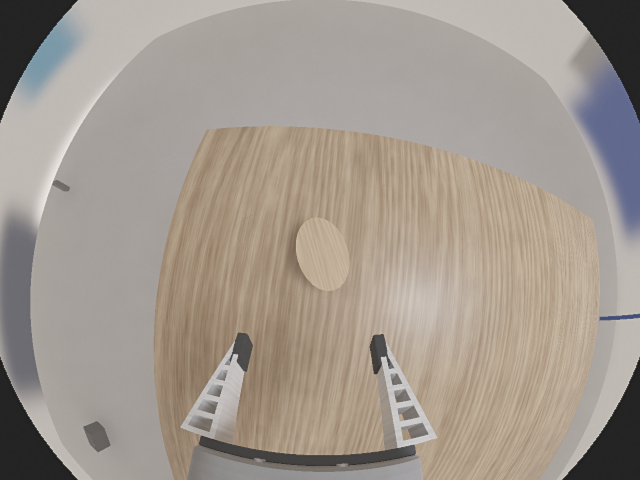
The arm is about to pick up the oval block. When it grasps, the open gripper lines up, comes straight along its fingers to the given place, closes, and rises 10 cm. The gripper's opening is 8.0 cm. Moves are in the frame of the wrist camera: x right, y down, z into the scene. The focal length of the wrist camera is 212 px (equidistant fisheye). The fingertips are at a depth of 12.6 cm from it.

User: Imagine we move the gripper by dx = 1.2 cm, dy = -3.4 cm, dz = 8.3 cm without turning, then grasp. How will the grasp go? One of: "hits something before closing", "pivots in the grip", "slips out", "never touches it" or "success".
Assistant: success

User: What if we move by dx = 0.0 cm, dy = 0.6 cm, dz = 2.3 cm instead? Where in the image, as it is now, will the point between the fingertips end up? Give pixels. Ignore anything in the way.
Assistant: (311, 336)

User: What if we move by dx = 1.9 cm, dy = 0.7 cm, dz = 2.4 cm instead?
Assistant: (336, 336)

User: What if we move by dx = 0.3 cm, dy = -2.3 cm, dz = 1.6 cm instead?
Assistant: (314, 302)

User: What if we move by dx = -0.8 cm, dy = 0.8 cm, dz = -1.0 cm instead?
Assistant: (295, 360)
